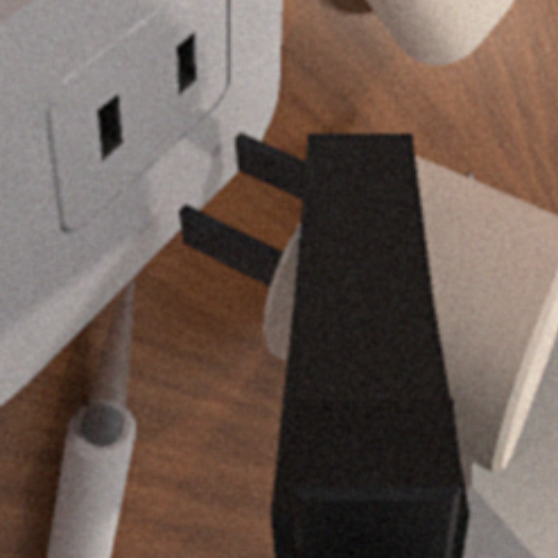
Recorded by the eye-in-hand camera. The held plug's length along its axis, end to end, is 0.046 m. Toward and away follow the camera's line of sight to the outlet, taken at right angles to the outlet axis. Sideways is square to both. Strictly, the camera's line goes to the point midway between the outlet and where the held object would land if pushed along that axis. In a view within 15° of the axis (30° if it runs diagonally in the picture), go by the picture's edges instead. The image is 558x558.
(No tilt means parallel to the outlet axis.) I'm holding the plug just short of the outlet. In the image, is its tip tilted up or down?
Down
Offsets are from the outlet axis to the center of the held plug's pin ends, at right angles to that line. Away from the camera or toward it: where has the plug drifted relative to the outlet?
Away from it
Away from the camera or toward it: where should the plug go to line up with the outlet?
Toward it
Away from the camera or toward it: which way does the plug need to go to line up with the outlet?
toward
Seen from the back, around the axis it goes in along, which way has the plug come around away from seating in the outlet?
Counterclockwise
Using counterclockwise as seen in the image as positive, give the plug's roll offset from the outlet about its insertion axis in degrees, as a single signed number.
4
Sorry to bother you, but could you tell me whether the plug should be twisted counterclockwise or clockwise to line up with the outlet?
Clockwise
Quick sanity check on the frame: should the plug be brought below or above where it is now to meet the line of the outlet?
Above
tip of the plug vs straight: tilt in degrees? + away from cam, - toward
-2°
